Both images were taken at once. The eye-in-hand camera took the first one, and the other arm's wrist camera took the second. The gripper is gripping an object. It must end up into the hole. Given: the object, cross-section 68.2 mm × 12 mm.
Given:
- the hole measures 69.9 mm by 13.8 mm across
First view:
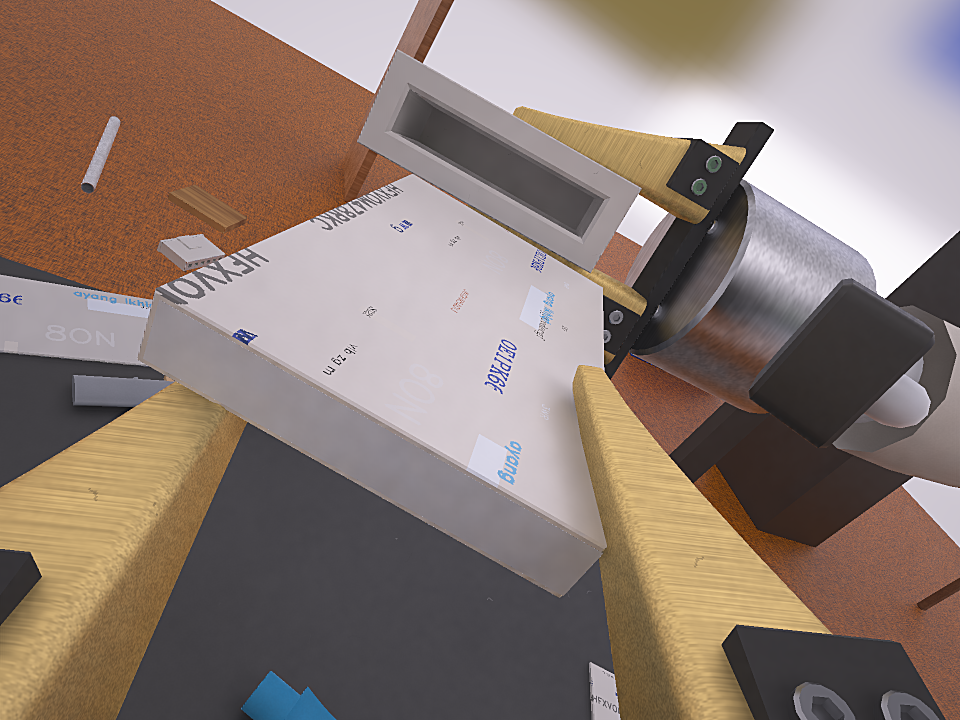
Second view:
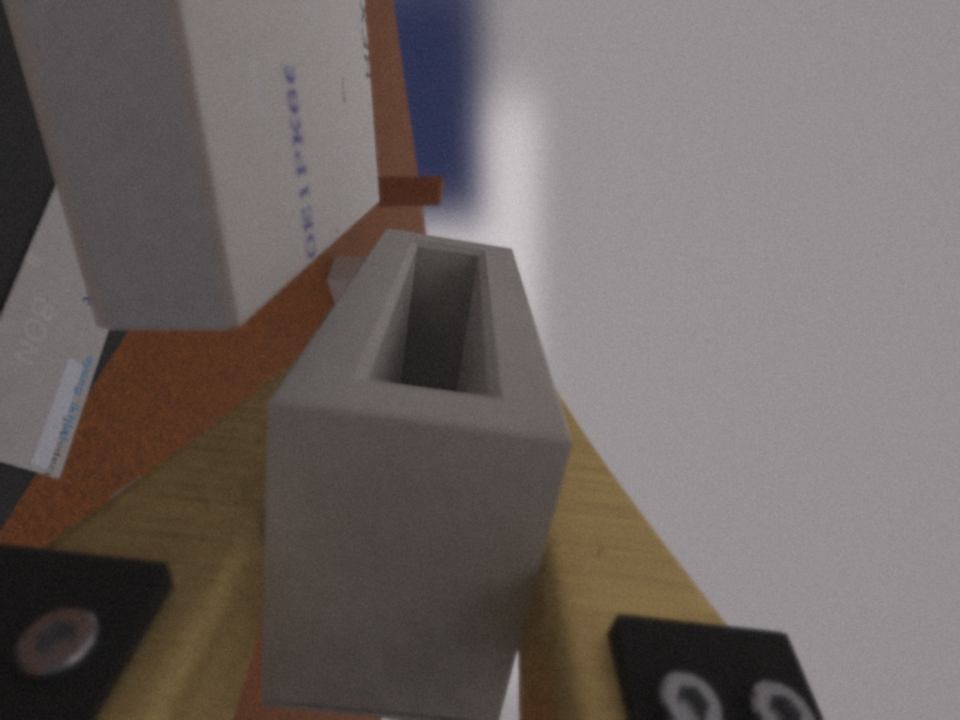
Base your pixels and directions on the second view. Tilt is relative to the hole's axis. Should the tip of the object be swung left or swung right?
It should be swung left.
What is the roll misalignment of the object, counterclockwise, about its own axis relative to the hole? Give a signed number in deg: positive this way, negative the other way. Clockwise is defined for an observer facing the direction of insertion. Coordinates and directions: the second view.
-1.6
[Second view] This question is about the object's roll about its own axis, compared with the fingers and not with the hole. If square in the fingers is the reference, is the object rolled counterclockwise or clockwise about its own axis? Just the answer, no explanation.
clockwise
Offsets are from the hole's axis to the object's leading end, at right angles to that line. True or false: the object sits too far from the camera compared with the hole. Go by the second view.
False
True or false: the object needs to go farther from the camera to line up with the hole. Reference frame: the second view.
True
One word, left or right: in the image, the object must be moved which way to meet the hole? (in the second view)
right
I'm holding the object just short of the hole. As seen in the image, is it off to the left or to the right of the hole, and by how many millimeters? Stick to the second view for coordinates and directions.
To the left, 22.6 mm
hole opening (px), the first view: [496, 164]
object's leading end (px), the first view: [499, 247]
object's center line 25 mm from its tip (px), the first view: [485, 269]
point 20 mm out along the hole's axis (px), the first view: [491, 161]
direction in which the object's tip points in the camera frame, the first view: [0.19, -0.41, 0.89]
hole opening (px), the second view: [442, 291]
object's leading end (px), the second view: [293, 241]
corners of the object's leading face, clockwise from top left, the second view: [97, 329], [316, 203], [379, 202], [240, 329]
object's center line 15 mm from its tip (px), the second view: [277, 123]
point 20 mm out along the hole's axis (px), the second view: [460, 167]
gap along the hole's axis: 7.9 mm
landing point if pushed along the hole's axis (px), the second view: [291, 296]
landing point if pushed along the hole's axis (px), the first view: [501, 245]
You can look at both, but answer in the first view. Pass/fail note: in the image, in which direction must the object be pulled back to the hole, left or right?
Left
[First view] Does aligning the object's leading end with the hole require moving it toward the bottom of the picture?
no
